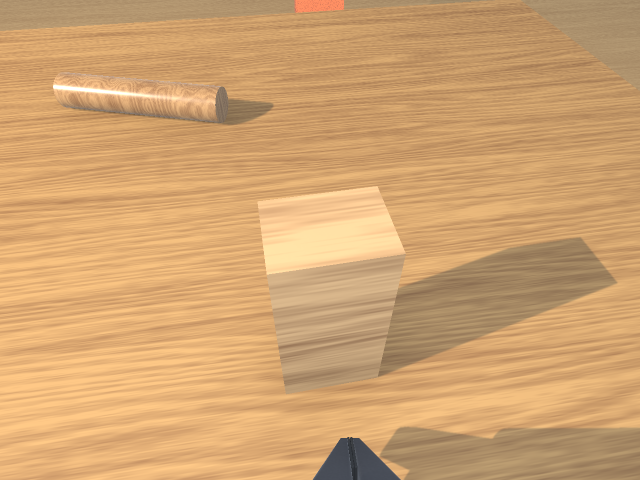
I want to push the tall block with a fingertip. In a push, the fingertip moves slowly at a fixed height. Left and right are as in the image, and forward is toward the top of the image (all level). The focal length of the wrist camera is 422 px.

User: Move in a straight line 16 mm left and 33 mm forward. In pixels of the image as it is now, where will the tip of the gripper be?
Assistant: (306, 362)

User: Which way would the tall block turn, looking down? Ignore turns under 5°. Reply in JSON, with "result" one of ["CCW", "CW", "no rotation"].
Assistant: {"result": "CW"}

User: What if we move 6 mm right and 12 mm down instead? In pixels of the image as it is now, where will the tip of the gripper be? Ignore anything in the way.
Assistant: (364, 460)
